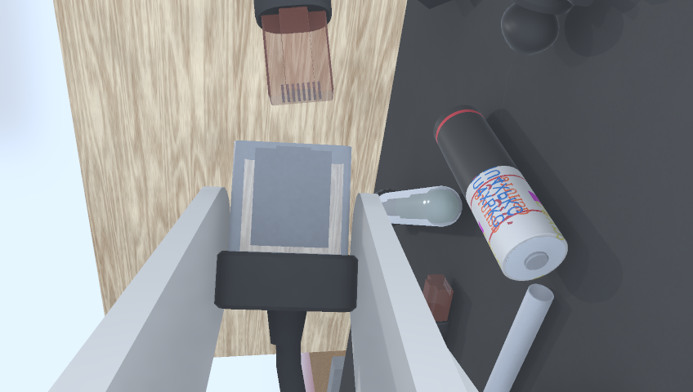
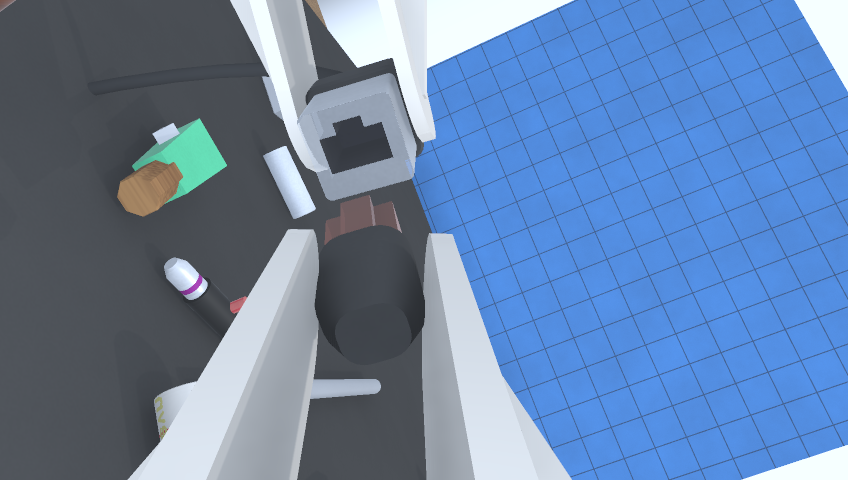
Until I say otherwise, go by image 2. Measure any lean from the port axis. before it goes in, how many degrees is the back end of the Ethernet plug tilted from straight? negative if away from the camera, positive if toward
+4.2°
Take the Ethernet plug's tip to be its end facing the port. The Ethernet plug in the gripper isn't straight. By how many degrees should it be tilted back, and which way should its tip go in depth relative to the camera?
4.2°, tip toward the camera
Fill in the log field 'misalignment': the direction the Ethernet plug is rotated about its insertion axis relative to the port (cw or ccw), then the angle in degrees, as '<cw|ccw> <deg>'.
cw 1.8
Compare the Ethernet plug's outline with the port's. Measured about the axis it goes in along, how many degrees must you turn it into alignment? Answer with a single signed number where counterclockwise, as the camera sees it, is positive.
+1.8 degrees
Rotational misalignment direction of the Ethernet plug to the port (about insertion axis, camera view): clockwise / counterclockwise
clockwise
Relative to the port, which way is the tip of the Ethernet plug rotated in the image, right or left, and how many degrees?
Left, 6.6 degrees
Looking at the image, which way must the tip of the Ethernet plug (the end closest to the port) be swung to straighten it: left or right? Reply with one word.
right
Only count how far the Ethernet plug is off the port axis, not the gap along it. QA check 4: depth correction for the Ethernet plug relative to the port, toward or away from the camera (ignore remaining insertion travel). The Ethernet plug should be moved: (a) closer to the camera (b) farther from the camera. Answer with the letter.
a
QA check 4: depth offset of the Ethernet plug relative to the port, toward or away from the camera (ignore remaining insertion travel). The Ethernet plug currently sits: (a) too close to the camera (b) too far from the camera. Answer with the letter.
b
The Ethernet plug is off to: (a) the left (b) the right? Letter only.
b
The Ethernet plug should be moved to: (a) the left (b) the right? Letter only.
a
